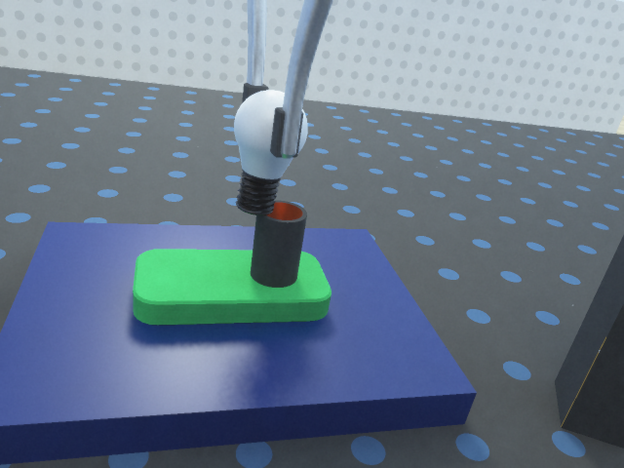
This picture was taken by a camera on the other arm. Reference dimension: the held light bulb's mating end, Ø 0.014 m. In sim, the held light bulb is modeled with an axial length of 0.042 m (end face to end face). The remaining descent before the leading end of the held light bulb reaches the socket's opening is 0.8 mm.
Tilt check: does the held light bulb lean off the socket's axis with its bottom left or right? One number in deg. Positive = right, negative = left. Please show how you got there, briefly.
Bottom at (254, 207)
30 mm back along its center line: (271, 126)
If it were straight, that would be at (262, 126)
The difference has a component of 8.4 px right
At about 3.02 px/mm, that's 8.4 / 3.02 = 2.8 mm
Its back end leans asin(2.8 / 30) = 5° that way, so its bottom points left
So: -5
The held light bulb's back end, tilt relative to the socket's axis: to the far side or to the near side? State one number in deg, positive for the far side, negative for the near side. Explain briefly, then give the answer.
Bottom at (254, 207)
30 mm back along its center line: (271, 126)
If it were straight, that would be at (262, 126)
The difference has a component of 1.2 px to the far side
At about 0.86 px/mm, that's 1.2 / 0.86 = 1.4 mm
Its back end leans asin(1.4 / 30) = 3° that way, so its bottom points to the near side
So: 3
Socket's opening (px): (282, 211)
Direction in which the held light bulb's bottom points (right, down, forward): [-0.23, 0.88, 0.40]
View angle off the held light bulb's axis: 68°
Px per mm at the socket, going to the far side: 1.2
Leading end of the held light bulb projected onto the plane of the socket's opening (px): (254, 209)
